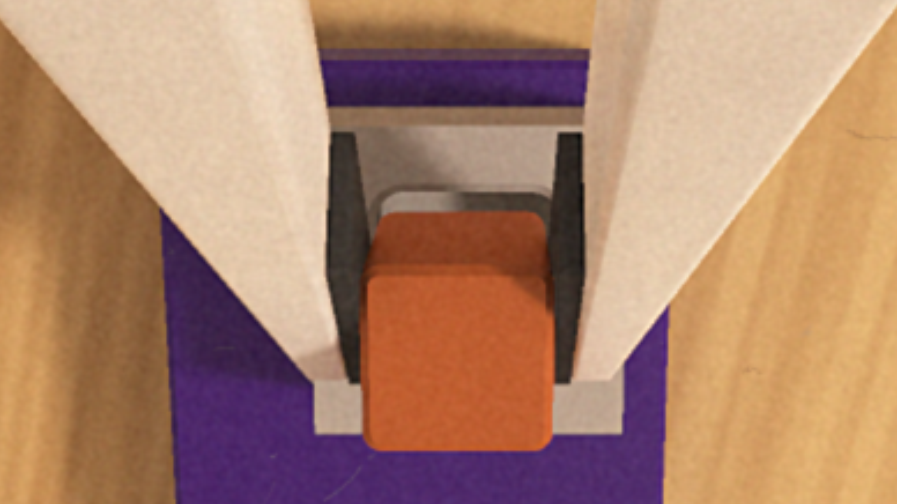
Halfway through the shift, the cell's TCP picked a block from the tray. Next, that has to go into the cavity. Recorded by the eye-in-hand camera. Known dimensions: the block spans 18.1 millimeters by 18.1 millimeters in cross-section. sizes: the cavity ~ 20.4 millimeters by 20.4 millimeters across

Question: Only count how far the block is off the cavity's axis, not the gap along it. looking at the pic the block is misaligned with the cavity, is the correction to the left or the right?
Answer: to the right
